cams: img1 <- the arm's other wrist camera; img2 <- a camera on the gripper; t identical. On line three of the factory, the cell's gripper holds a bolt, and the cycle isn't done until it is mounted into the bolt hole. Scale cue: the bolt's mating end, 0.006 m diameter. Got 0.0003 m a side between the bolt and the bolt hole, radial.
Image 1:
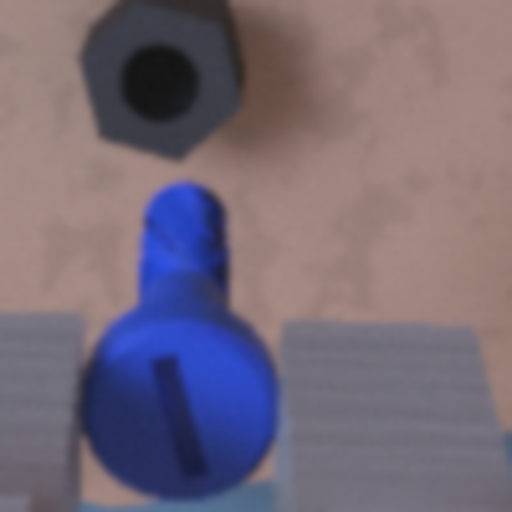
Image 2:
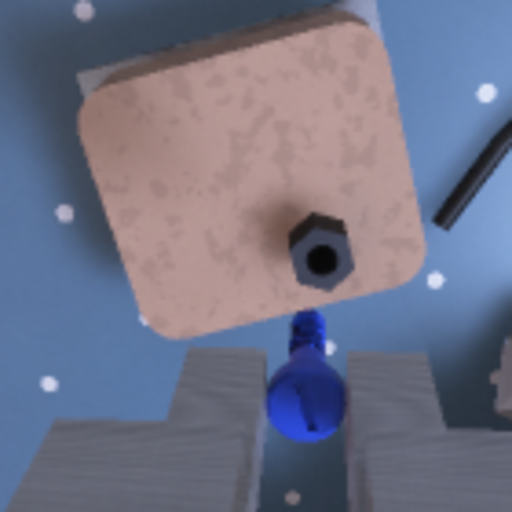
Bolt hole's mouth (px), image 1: (159, 83)
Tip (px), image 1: (185, 221)
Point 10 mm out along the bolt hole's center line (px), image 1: (150, 117)
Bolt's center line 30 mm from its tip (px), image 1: (180, 397)
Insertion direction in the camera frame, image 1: [0.07, -0.41, 0.91]
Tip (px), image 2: (308, 324)
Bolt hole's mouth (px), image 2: (322, 260)
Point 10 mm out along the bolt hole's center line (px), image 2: (325, 277)
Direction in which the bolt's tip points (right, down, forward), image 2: [0.02, -0.43, 0.90]
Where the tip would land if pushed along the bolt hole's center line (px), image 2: (301, 259)
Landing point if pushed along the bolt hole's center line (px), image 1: (210, 87)
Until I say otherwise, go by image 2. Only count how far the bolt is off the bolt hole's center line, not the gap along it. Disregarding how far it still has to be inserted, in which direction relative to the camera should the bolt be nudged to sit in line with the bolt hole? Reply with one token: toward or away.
away
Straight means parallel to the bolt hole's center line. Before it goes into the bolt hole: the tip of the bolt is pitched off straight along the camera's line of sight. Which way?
Away from the lens
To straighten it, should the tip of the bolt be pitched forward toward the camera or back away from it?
The tip should be pitched forward toward the camera.
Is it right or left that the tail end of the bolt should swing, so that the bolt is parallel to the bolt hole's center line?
Right
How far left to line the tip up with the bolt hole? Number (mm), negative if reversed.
-4.1
